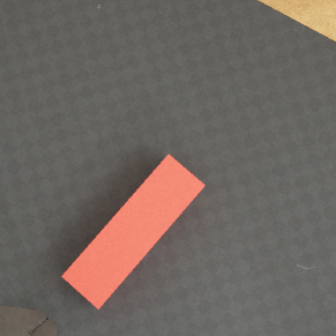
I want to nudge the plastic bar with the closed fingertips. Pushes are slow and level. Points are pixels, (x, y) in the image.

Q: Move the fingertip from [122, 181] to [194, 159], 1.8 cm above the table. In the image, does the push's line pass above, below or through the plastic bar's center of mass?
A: Above it

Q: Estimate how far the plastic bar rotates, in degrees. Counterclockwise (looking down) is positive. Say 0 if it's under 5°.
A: -16
